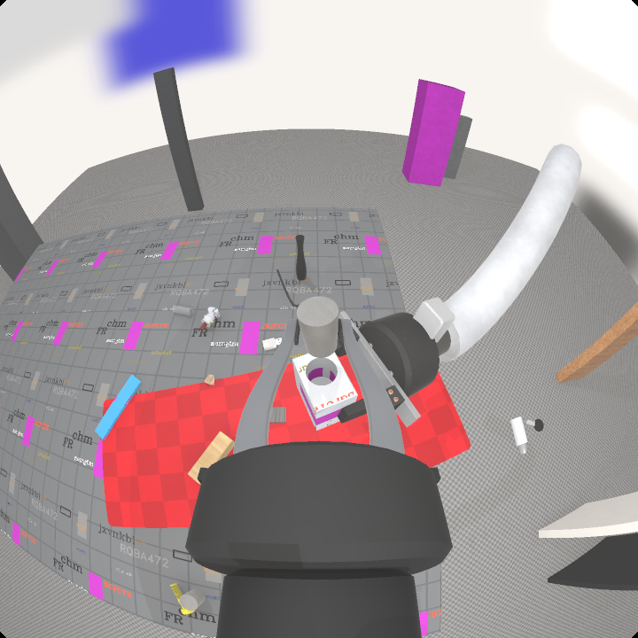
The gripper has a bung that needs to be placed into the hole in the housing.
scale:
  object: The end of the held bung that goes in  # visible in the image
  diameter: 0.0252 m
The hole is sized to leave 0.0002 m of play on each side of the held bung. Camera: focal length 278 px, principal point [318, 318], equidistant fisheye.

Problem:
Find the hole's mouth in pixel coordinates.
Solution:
[321, 371]

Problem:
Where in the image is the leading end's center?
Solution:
[321, 345]

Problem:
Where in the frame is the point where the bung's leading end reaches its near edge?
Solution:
[321, 357]

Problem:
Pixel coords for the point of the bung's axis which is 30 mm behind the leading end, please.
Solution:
[318, 317]

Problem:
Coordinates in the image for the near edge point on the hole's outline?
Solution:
[321, 385]

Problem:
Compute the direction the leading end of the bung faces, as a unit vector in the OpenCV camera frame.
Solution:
[0.08, 0.67, 0.74]

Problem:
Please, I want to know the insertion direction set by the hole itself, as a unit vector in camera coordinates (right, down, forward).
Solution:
[0.00, 0.61, 0.79]

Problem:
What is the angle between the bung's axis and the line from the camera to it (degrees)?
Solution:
37 degrees

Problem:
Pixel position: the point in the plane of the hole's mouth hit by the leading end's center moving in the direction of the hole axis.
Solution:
[321, 363]

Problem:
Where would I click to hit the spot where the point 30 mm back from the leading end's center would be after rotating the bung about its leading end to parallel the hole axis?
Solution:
[321, 320]

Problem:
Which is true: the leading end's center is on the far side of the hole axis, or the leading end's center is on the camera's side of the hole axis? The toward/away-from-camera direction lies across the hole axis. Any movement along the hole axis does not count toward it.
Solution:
Far side

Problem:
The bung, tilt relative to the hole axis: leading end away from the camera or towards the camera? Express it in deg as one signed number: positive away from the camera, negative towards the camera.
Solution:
-4

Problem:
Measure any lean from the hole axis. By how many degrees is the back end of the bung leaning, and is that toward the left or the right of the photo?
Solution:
4°, toward the left.

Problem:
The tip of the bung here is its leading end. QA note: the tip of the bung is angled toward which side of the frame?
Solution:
Right
